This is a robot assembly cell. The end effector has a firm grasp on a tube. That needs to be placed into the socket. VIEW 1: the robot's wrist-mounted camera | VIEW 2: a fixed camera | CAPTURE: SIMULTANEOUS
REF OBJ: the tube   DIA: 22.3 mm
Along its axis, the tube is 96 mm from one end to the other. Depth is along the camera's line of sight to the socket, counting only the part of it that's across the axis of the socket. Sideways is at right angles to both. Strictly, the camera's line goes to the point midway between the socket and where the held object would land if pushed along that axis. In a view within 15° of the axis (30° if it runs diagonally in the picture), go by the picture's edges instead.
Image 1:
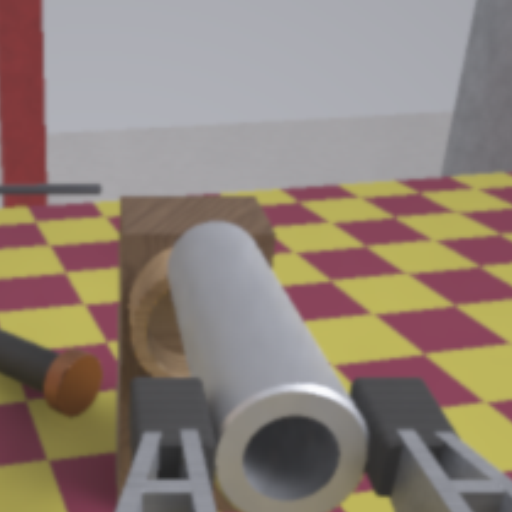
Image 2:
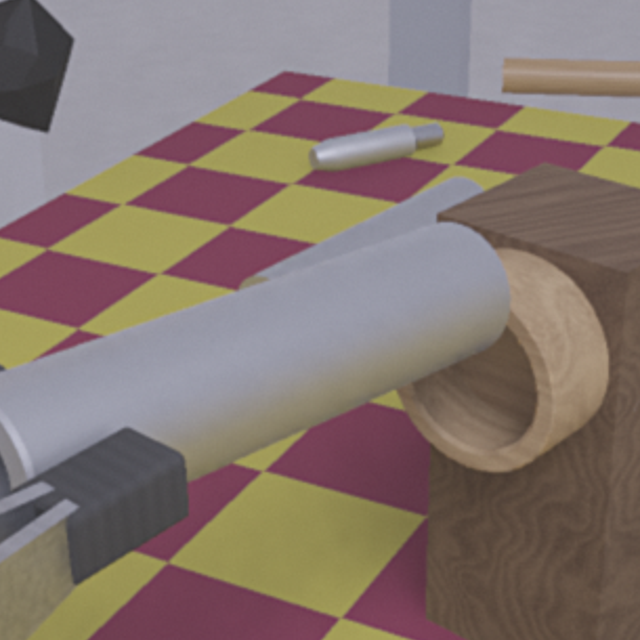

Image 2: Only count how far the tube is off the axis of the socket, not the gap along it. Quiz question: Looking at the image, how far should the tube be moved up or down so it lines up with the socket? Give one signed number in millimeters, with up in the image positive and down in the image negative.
-13.9 mm
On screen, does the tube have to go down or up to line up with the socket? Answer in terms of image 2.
Down
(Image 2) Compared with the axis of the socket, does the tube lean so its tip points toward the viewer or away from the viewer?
Away
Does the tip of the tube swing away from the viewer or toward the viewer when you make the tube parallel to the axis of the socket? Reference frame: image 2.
Toward
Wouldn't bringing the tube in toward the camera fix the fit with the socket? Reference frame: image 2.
No
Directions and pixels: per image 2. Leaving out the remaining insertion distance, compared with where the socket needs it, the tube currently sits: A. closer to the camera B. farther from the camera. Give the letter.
A
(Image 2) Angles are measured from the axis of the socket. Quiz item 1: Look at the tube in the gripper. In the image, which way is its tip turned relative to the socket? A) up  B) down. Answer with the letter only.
B
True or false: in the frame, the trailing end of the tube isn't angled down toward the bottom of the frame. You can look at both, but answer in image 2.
True
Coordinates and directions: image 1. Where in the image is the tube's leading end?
(213, 268)
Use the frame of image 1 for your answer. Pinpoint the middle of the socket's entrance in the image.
(201, 331)
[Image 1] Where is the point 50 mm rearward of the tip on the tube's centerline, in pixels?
(243, 342)
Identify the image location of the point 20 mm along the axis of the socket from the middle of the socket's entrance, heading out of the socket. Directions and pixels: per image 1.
(210, 366)
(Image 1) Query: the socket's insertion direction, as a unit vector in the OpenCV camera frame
[0.00, -0.51, 0.86]
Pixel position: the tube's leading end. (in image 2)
(454, 288)
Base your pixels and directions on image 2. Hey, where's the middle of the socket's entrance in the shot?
(466, 377)
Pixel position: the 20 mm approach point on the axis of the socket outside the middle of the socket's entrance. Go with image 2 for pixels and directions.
(393, 420)
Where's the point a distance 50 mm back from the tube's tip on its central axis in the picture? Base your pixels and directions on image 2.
(241, 372)
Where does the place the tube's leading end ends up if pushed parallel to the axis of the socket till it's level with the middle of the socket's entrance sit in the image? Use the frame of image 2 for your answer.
(476, 277)
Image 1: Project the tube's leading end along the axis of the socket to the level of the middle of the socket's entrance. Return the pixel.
(211, 259)
